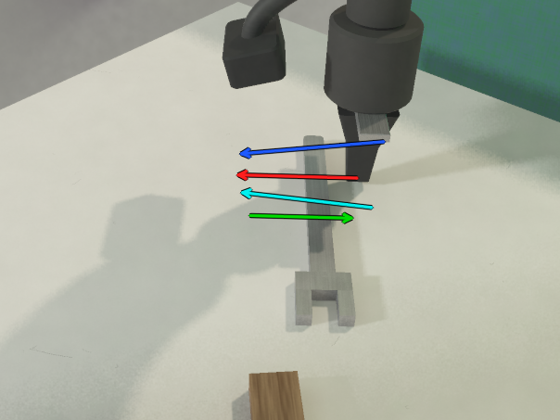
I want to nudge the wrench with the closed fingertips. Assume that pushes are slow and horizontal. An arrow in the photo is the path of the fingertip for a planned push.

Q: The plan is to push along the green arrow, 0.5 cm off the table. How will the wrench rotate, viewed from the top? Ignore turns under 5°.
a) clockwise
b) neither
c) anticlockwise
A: a
